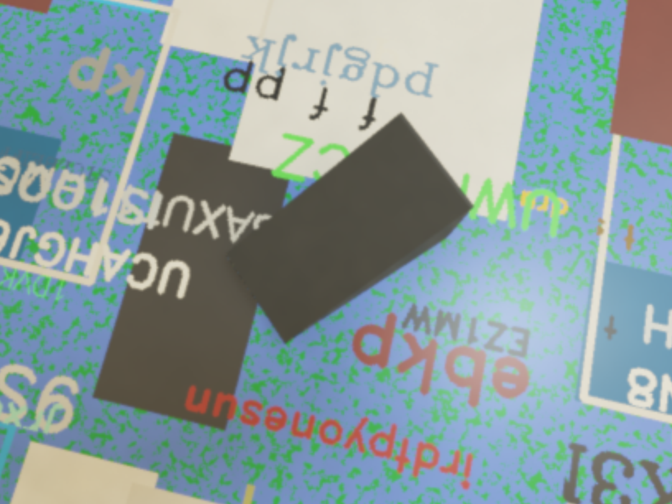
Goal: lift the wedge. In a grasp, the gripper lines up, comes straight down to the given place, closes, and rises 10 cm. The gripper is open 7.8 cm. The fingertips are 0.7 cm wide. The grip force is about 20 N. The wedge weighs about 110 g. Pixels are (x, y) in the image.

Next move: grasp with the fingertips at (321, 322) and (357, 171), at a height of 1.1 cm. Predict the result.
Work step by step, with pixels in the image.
Way in: a finger hits the wedge at (372, 144).
Answer: A finger hits the wedge on the way in.
